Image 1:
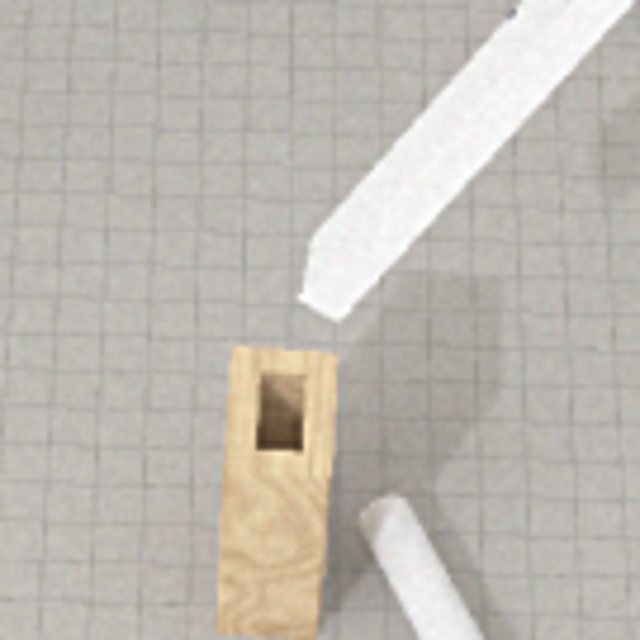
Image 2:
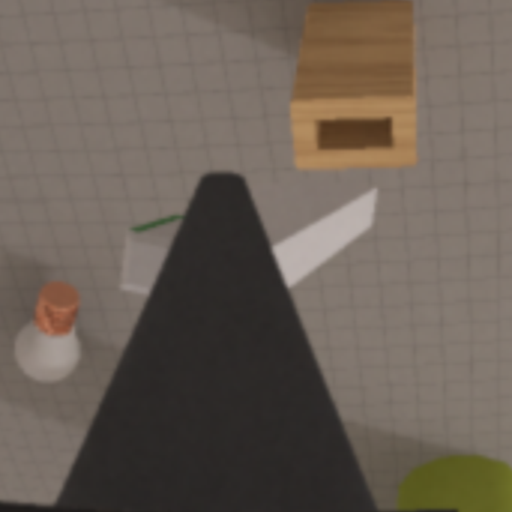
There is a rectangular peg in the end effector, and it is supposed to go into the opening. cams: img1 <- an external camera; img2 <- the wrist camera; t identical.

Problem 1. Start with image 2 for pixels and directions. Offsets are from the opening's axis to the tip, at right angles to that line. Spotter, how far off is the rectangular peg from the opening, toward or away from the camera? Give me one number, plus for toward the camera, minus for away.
+5.4 mm
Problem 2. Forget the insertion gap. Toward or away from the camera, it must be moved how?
Away from the camera
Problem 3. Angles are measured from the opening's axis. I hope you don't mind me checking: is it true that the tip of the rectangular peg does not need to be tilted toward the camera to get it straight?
No
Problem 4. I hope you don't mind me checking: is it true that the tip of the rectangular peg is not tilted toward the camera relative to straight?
Yes
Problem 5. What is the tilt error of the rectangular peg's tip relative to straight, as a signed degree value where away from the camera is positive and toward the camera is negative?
+30°
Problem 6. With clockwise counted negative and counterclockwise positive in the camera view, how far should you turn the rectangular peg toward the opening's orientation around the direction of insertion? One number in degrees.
+7°
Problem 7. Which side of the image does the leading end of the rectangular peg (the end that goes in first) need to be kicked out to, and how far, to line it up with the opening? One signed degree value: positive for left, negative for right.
10°
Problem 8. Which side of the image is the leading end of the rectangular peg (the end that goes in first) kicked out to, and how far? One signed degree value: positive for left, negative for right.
-10°
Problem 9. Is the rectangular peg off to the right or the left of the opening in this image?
The left
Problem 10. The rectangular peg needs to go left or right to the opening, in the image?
Right
